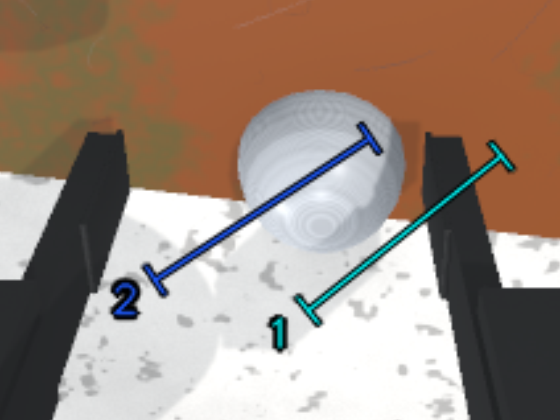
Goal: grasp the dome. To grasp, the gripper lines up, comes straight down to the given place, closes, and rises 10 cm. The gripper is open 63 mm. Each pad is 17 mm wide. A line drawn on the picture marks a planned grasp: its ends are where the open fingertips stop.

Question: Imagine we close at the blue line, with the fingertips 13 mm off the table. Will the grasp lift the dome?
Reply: No.
